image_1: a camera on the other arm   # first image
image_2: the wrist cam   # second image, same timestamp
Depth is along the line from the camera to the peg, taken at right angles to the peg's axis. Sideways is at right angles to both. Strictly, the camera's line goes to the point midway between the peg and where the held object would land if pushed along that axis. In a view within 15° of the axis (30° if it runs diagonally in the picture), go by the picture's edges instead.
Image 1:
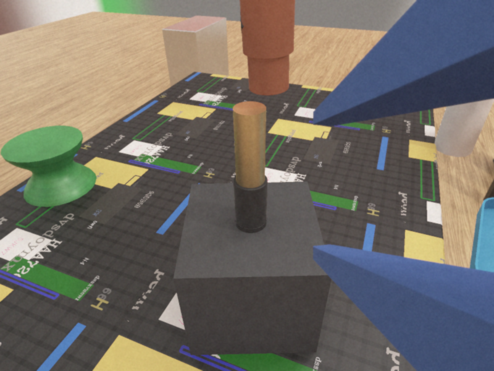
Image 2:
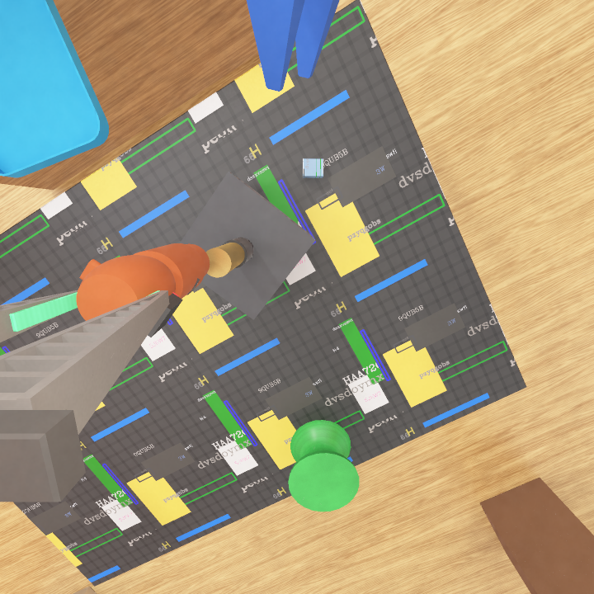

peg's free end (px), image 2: (216, 263)
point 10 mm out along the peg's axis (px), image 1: (249, 93)
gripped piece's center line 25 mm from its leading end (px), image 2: (179, 268)
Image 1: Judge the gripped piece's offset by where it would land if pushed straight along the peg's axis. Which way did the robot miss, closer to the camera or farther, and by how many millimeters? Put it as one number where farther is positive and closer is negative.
+8.5 mm
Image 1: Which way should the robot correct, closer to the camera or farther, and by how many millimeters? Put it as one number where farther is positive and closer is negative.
-8.5 mm
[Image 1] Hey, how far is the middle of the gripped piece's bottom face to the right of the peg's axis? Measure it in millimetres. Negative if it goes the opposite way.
12.9
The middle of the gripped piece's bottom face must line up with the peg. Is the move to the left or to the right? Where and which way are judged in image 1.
left
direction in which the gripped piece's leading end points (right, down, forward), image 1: [0.06, 0.79, 0.61]
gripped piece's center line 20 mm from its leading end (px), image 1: (268, 57)
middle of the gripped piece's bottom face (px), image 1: (268, 87)
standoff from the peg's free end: 10.9 mm
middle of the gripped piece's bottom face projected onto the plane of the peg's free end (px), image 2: (196, 260)
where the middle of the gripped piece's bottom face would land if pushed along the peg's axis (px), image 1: (268, 102)
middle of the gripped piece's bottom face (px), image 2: (191, 262)
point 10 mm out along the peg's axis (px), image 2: (212, 264)
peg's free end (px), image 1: (249, 108)
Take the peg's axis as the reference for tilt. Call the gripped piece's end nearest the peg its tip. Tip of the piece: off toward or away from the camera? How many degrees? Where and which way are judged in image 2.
Away, 2°
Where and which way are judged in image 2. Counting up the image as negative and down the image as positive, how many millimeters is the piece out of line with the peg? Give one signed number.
-7.9 mm
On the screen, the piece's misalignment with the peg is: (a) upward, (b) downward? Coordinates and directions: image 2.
(a) upward
